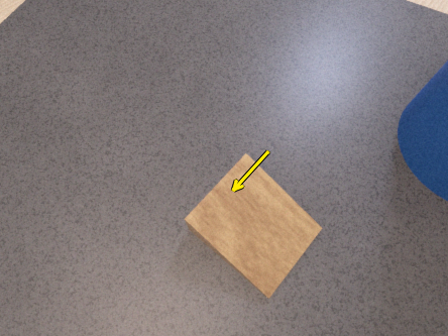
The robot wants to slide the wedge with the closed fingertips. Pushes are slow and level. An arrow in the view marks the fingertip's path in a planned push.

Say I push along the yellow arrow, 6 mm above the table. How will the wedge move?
It slides, and turns counterclockwise by about 25° (seen from above).
